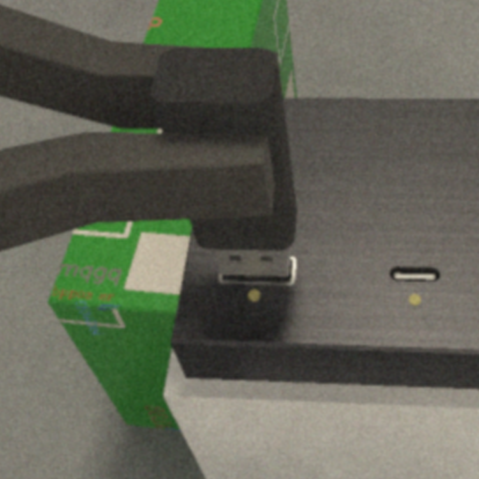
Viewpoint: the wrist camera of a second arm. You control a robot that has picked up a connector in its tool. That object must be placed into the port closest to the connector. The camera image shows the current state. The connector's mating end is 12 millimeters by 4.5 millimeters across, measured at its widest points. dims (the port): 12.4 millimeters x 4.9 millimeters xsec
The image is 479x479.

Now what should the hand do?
It's lined up and straight, so guide it straight in.
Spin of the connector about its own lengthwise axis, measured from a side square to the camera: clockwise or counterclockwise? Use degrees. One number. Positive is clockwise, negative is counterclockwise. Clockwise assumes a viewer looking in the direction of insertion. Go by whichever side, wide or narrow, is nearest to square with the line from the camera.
17
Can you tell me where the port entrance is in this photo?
x=257, y=270
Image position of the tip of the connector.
x=255, y=265
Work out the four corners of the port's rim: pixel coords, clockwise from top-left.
x=224, y=257, x=293, y=259, x=291, y=282, x=221, y=281
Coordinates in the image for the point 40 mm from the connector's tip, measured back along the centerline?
x=221, y=108
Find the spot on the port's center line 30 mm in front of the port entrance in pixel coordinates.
x=234, y=162
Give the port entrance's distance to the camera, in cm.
14.7 cm
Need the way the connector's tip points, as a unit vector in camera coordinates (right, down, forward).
[0.06, 0.58, 0.81]
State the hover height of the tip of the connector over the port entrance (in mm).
1.5 mm
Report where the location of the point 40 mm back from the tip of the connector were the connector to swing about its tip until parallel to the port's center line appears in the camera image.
x=221, y=109
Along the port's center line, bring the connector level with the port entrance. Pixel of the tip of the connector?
x=257, y=269
